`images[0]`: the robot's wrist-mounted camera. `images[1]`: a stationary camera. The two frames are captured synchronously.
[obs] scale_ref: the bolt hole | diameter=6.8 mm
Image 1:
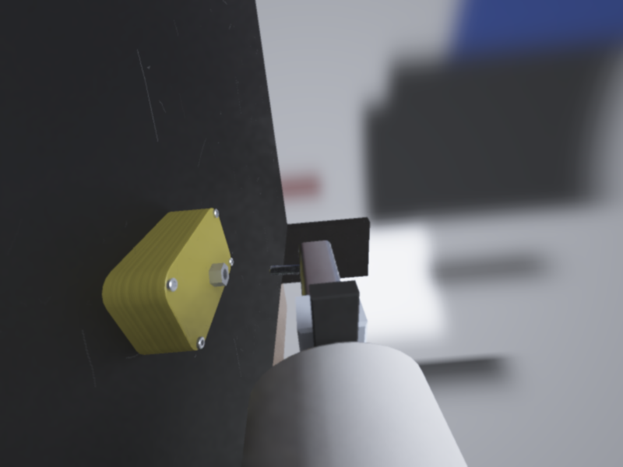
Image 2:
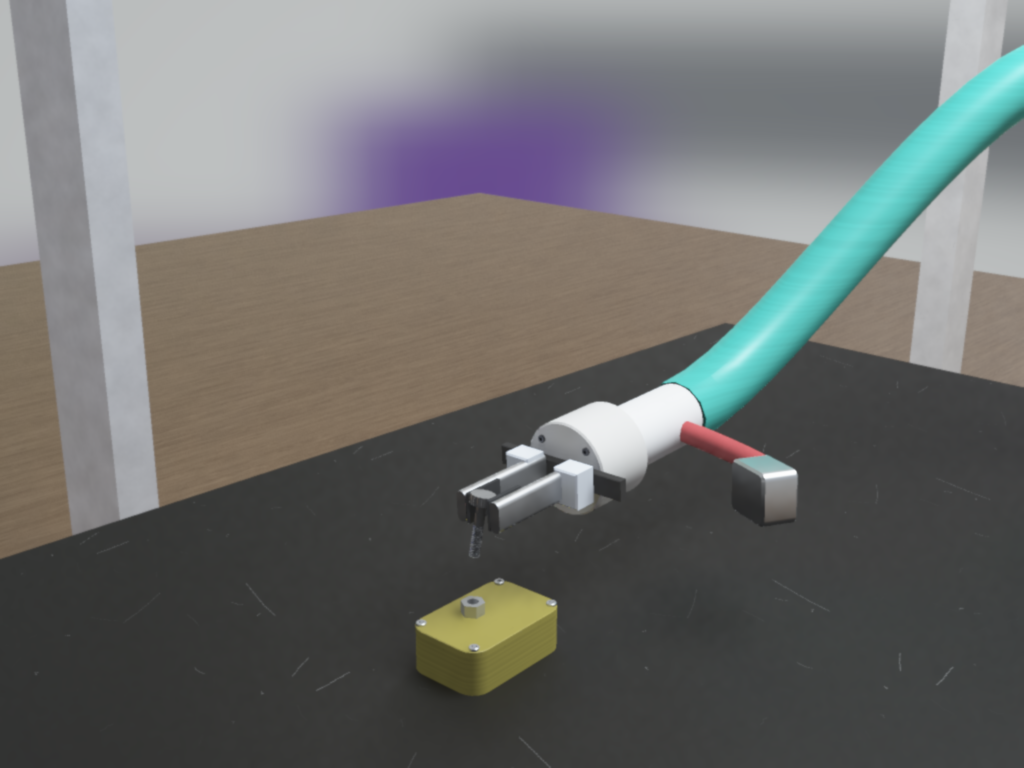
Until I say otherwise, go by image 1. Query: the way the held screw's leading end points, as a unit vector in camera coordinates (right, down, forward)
[-0.98, 0.07, 0.16]
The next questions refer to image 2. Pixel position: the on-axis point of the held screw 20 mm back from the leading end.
[479, 522]
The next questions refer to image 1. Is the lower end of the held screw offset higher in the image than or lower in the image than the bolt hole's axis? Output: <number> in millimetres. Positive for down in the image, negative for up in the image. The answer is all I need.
+0.3
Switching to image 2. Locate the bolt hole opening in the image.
[472, 601]
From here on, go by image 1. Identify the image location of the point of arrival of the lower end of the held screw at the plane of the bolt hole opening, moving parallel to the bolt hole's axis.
[224, 274]
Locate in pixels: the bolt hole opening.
[225, 274]
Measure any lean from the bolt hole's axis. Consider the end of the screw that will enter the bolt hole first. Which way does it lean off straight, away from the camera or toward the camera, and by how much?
Away from the camera, 8.6°
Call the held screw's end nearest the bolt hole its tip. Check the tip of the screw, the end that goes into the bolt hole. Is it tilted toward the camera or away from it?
Away from it
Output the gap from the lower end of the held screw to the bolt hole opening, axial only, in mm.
28.2
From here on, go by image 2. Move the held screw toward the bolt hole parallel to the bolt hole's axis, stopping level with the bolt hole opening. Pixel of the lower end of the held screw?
[474, 601]
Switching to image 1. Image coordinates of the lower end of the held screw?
[271, 270]
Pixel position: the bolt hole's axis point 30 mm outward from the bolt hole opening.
[274, 269]
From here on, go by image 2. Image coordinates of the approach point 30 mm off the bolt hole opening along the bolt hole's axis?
[472, 553]
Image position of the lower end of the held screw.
[474, 556]
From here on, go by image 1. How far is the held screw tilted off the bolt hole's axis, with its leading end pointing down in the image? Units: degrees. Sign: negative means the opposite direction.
-2.3
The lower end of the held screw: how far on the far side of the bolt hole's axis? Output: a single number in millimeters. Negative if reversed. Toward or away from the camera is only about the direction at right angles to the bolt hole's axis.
-0.9
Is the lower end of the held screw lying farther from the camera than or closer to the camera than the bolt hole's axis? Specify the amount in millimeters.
0.9 mm closer
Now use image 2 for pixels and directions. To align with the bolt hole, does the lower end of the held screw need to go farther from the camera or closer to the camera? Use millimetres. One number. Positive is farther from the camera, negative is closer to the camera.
-0.4
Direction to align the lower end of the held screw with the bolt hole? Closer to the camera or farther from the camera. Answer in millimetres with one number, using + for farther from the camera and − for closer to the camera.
-0.4
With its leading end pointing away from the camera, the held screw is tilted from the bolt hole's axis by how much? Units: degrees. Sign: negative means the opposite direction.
-3.4
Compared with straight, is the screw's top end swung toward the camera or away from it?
The top end is swung away from the camera.
